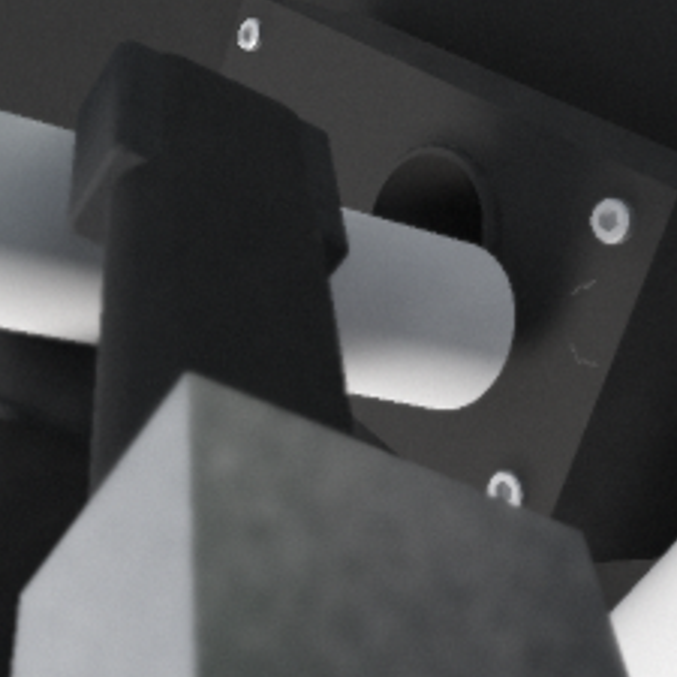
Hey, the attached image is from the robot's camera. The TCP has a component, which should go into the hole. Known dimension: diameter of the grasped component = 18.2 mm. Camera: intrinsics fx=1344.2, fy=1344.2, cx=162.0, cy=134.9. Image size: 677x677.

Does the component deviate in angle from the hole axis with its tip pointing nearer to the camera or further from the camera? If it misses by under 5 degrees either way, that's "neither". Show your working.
If it were straight, the component would be seen about 44° from end-on
It's seen about 45° from end-on
Its back end leans 45 - 44 = 1° further from the camera, so its tip points nearer to the camera
=> neither

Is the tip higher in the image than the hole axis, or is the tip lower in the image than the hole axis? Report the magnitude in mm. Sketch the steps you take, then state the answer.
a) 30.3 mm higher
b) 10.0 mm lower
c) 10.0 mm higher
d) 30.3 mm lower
Tip at (456,326), hole at (423,233)
Gap along the axis ≈ 3.9 mm
Pushed straight in, it lands at (481,328)
Its miss has a component of 88.4 px toward the bottom of the picture
Scale that way ≈ 8.8 px/mm
Offset = 88.4 / 8.8 = 10.0 mm
=> b

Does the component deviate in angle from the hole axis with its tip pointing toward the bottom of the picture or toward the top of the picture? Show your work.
Tip at (456,326)
50 mm back along its center line: (61,233)
If it were straight, that would be at (53,298)
The difference has a component of 65.3 px toward the top of the picture
At about 11.25 px/mm, that's 65.3 / 11.25 = 5.8 mm
Its back end leans asin(5.8 / 50) = 7° that way, so its tip points toward the bottom of the picture
=> Down

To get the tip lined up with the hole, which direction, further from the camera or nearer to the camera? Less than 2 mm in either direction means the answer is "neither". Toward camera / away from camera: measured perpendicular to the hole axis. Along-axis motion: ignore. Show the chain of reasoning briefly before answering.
Tip at (456,326), hole at (423,233)
Gap along the axis ≈ 3.9 mm
Pushed straight in, it lands at (481,328)
Its miss has a component of 64.9 px nearer to the camera
Scale that way ≈ 6.39 px/mm
Offset = 64.9 / 6.39 = 10.2 mm
=> Further

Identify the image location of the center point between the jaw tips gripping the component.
(130,236)

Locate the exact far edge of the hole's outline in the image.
(368,230)

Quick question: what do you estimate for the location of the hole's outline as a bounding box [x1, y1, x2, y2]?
[368, 153, 483, 314]

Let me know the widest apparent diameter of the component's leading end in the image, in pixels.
150

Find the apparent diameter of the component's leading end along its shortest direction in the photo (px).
108

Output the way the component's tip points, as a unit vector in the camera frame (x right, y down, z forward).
[0.82, 0.24, 0.52]

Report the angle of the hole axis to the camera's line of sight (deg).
46

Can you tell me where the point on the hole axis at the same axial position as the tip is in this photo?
(398,230)
